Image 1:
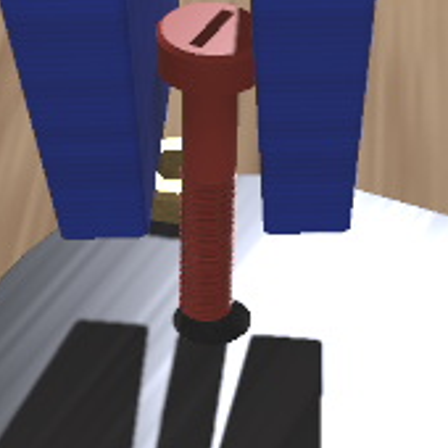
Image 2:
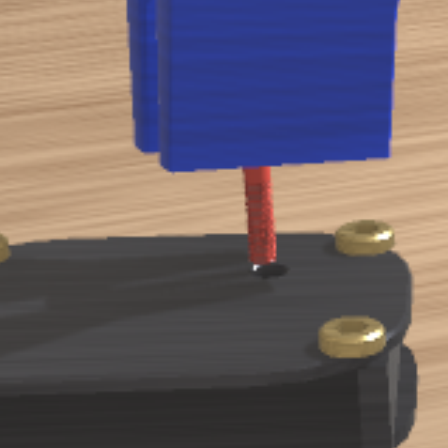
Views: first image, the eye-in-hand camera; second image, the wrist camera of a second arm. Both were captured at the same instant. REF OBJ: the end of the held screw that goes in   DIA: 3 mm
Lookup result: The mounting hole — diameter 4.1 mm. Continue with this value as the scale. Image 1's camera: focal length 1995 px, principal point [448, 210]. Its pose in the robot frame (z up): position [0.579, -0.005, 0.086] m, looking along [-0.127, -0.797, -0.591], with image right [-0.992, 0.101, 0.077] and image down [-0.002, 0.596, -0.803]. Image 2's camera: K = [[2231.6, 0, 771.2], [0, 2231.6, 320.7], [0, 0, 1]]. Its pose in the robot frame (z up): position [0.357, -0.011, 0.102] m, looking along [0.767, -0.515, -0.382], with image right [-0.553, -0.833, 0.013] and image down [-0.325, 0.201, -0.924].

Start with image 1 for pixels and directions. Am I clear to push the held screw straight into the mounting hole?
Yes. It's lined up and straight, so push it straight in.
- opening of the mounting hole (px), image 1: [212, 319]
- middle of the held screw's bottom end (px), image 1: [205, 305]
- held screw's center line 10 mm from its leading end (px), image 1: [209, 159]
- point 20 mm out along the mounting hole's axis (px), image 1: [215, 14]
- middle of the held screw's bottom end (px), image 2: [263, 259]
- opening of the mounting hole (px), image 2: [269, 270]
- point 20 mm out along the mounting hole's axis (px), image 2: [255, 95]
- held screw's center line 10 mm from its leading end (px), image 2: [256, 173]
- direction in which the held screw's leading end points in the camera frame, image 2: [-0.02, 0.92, 0.39]
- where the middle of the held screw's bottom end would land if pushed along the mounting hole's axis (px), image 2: [264, 270]
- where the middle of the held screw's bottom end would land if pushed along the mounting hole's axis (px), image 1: [205, 324]
